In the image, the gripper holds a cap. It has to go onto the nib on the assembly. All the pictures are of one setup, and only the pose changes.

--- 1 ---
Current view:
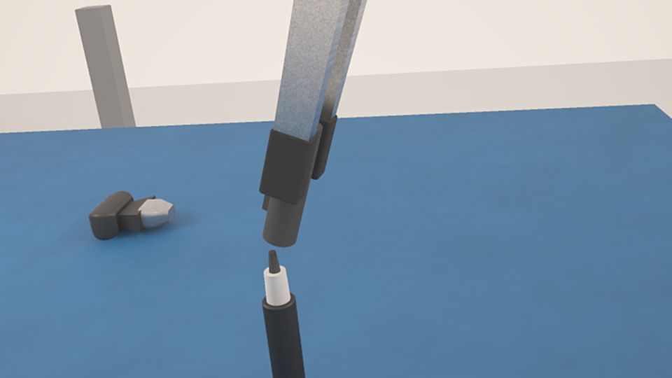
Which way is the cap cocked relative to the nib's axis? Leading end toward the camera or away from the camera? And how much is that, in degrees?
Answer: 7.3° away
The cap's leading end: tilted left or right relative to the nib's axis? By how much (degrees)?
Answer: 16.6° left
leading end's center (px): [279, 238]

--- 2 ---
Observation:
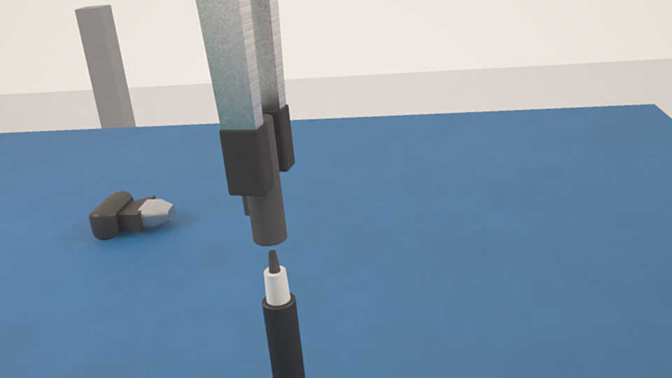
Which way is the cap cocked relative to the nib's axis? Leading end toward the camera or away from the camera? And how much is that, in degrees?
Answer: 0.0°
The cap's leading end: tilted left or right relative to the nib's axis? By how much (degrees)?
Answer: 0.0°
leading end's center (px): [270, 238]

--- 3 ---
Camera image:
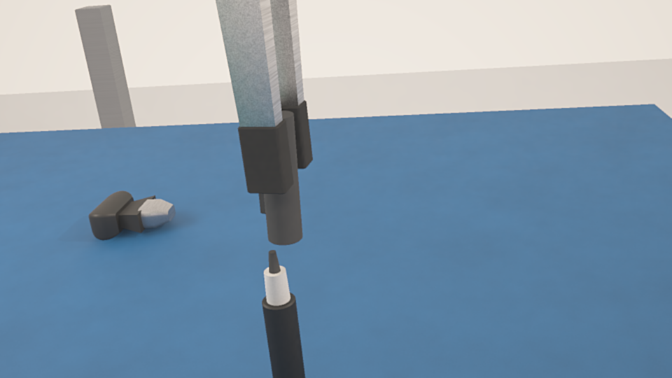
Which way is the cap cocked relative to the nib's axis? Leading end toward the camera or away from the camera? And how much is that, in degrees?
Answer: 1.0° toward
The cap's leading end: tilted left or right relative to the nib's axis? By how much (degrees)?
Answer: 2.0° left
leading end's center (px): [285, 238]

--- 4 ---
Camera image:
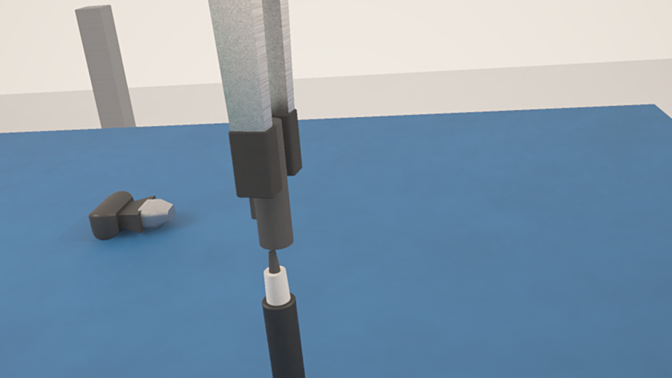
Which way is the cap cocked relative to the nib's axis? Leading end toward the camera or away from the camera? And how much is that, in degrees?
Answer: 1.8° toward
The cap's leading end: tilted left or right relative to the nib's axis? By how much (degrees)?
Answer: 1.0° left
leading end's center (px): [276, 242]

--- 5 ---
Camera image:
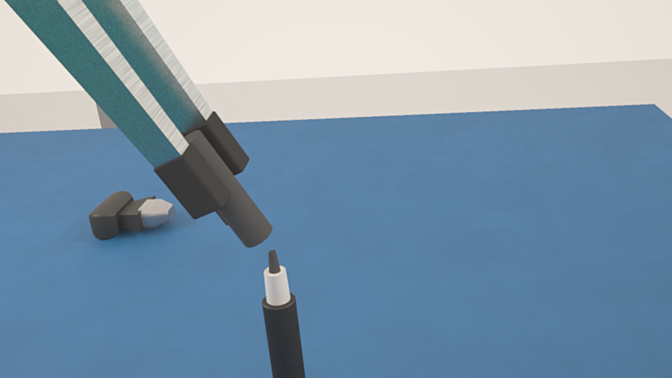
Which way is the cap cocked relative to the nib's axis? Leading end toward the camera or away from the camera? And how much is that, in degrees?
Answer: 1.9° away
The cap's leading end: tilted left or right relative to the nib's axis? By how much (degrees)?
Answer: 26.6° right
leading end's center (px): [258, 236]

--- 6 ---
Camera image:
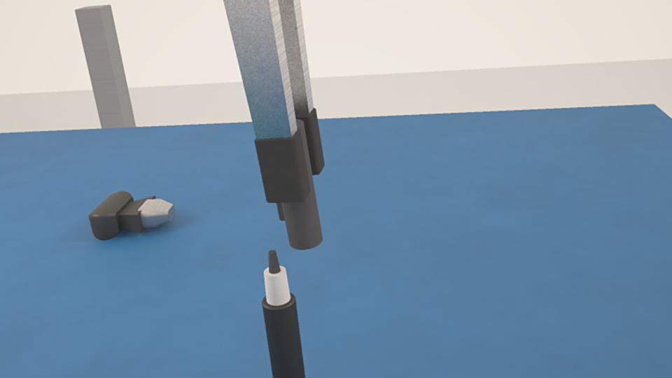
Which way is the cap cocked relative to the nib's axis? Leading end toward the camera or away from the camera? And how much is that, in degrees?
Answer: 1.2° away
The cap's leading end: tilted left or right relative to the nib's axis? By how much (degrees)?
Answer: 3.4° right
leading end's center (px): [306, 241]

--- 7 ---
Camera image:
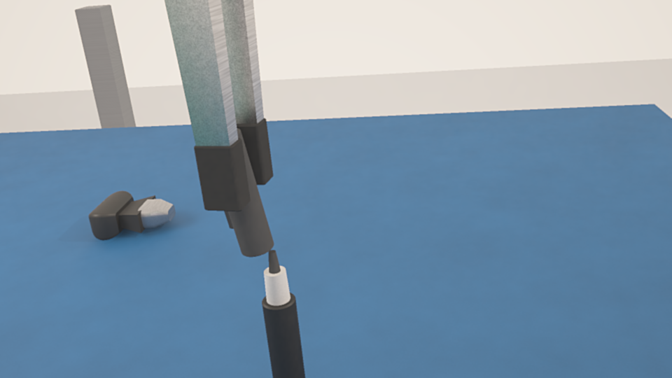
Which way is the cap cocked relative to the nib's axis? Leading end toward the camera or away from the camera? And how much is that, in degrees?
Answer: 1.1° away
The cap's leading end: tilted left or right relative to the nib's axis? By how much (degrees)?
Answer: 8.0° right
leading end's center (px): [257, 248]

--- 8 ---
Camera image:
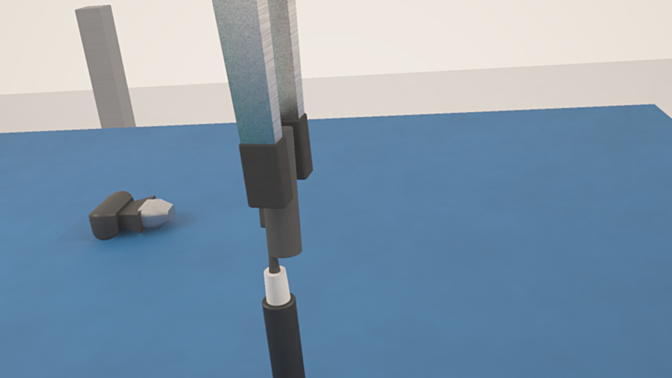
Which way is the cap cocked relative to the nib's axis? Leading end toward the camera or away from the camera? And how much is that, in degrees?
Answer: 5.8° toward
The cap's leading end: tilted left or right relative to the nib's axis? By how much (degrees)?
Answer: 2.2° left
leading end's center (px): [285, 251]
